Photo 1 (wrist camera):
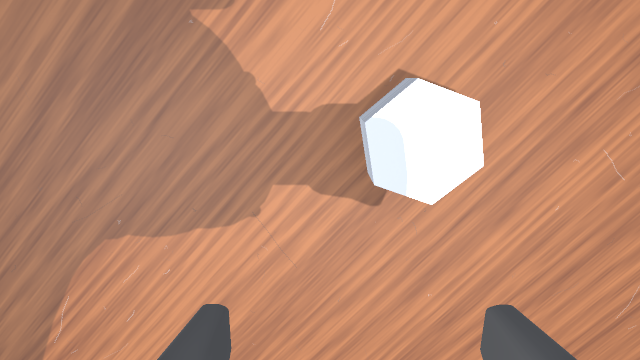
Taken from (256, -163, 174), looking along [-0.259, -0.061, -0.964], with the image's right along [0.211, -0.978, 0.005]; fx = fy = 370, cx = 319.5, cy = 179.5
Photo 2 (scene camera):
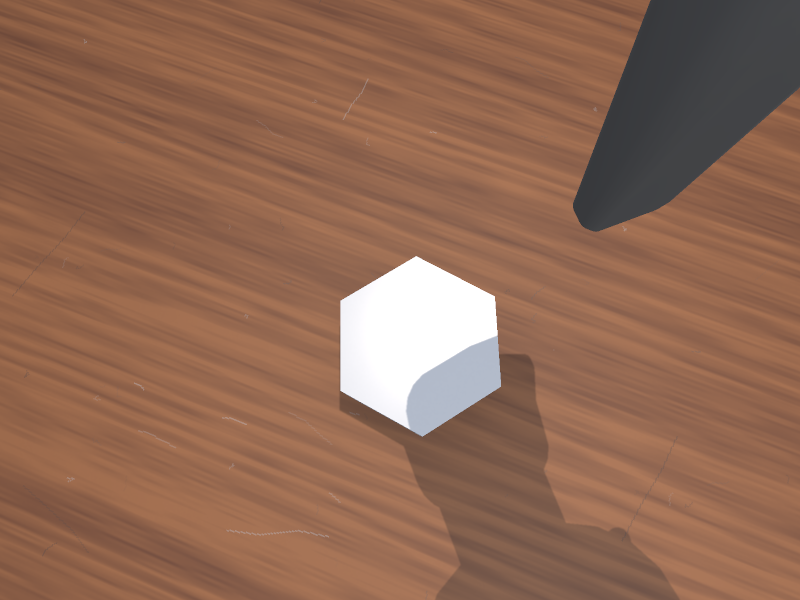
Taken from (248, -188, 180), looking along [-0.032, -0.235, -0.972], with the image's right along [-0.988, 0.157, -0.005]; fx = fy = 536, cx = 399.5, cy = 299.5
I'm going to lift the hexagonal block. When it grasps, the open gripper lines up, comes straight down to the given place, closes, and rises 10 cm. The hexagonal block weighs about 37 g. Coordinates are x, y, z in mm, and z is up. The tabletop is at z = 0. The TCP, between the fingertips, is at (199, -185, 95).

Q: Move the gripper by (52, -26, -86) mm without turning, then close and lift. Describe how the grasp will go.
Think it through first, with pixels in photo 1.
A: Open fingertips: (351, 113) and (494, 114)
Their height above the table: 9 mm
Way in: clear.
The fingers overlap it by 13 mm from their tips.
Width at the pads: 47 mm
Once gripped, the pads press on it about 5° from head-on.
Weight: about 37 g
Center of mass: (418, 140), 12 mm horizontally from the middle of where it's gripped
The pads can hold that.
Answer: It's held firmly, and lifts cleanly.

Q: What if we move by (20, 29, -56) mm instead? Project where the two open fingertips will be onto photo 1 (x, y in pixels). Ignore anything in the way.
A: (195, 172) and (363, 173)

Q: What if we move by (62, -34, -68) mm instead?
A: (381, 95) and (543, 96)

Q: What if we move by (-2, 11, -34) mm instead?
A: (219, 264) and (406, 265)
